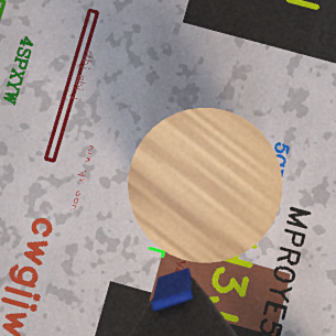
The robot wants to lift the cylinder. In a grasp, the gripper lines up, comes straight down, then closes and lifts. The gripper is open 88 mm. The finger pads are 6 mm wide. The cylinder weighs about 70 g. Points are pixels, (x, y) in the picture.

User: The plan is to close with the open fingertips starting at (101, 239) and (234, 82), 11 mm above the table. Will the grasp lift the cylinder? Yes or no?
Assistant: Yes
